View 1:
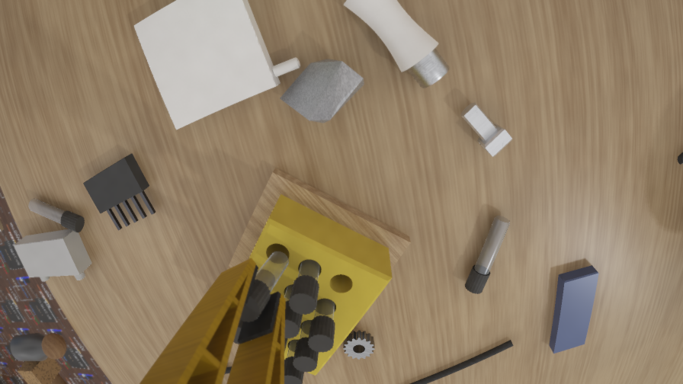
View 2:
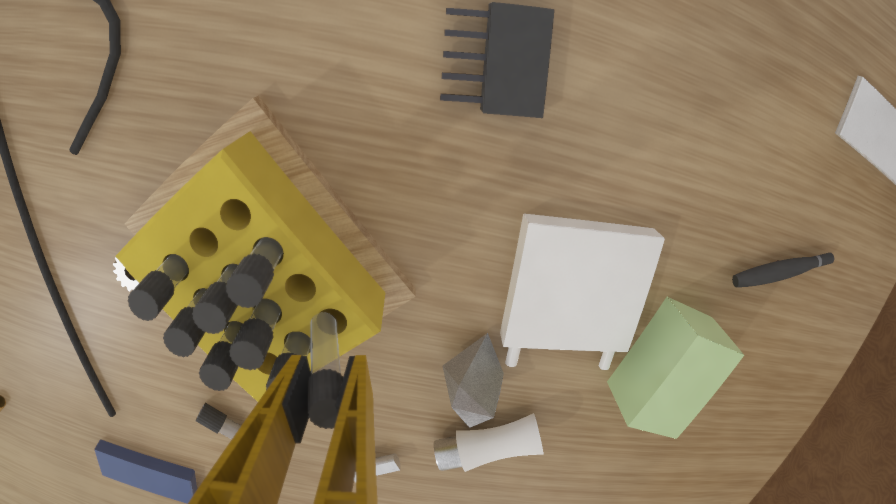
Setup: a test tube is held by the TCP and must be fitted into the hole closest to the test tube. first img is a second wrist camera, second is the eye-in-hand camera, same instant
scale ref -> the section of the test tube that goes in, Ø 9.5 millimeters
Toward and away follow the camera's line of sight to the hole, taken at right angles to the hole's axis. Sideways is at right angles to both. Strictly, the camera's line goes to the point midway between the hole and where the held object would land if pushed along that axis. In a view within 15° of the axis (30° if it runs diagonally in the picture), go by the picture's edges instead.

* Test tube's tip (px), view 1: (279, 259)
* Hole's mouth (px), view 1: (277, 253)
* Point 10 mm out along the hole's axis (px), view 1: (273, 265)
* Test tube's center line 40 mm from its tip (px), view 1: (252, 297)
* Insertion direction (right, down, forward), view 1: [0.04, -0.38, 0.93]
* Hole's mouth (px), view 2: (331, 321)
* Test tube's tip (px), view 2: (323, 322)
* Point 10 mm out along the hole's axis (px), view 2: (327, 337)
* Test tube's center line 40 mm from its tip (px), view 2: (327, 394)
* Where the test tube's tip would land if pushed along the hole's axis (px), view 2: (323, 320)
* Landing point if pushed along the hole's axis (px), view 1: (280, 258)
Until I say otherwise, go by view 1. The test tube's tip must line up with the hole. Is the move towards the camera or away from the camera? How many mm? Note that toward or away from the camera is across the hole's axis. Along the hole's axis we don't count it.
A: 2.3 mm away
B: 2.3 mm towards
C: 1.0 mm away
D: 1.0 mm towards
B
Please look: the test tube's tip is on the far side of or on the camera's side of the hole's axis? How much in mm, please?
Far side, 2.3 mm
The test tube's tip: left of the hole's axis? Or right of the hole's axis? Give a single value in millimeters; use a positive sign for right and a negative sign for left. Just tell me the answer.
1.9
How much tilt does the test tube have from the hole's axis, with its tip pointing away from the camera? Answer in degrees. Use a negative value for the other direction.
8
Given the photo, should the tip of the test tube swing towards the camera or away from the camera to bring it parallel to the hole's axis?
Towards
